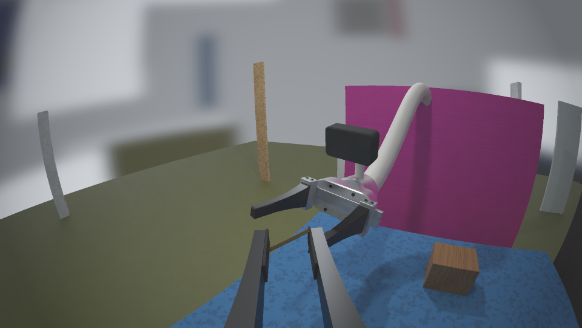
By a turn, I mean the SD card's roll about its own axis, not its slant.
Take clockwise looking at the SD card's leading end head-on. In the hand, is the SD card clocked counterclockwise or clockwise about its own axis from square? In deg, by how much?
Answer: Clockwise, 24 degrees

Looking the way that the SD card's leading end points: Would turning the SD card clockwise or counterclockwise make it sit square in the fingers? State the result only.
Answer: Clockwise

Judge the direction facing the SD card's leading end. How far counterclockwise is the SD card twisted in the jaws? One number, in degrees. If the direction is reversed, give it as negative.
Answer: -24

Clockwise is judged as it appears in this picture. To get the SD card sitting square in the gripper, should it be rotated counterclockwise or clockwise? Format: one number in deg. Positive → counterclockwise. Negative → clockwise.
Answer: -24
